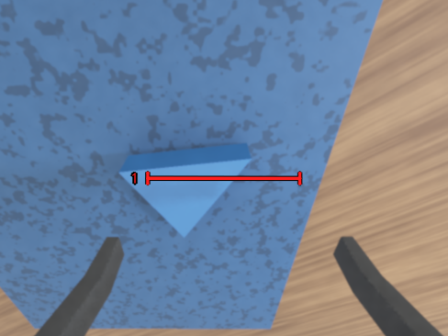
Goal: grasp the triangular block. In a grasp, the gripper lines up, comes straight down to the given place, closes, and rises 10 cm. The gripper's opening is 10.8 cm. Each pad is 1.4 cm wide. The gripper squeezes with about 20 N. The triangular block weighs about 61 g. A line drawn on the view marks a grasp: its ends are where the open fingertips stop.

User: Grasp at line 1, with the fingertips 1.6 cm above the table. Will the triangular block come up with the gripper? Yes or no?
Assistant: No
